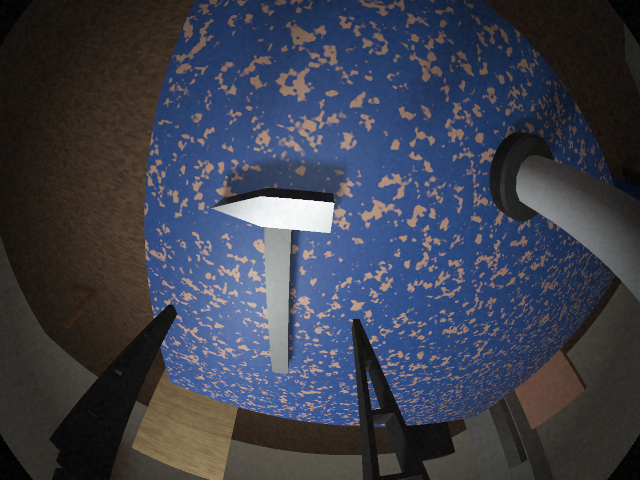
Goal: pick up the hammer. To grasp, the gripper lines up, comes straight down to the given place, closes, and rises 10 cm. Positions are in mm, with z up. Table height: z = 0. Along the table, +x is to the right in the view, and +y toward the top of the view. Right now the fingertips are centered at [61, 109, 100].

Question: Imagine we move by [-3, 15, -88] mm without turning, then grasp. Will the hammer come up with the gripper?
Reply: Yes.
